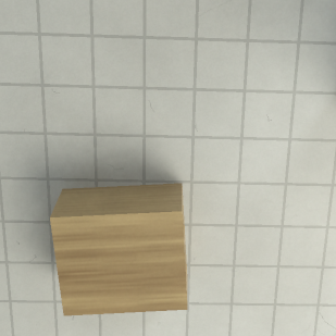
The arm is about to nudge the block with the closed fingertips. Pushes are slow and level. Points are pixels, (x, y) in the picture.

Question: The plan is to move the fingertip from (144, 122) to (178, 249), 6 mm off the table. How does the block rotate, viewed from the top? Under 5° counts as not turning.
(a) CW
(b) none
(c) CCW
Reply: a
